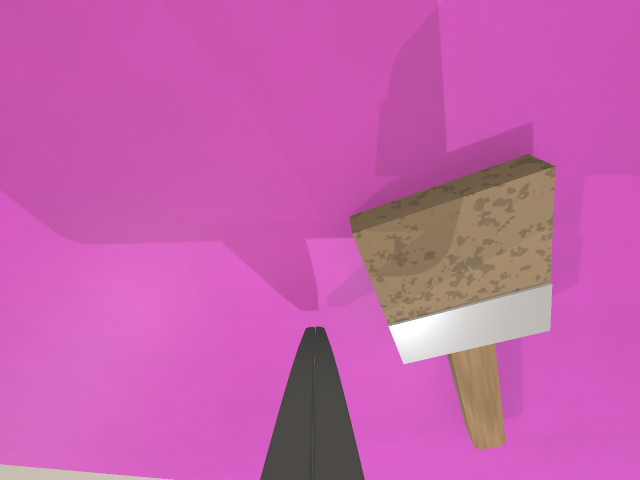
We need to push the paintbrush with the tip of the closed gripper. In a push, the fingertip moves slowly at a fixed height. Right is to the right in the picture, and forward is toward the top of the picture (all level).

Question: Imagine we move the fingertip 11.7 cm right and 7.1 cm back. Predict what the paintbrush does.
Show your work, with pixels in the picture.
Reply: The push goes from (315, 330) to (527, 416).
In the picture, it goes mostly right.
The center of mass is at (464, 327).
The push's line passes below the center of mass.
Pushing right, below the center of mass, turns it counterclockwise.
Answer: It slides, and turns counterclockwise by about 15° (seen from above).
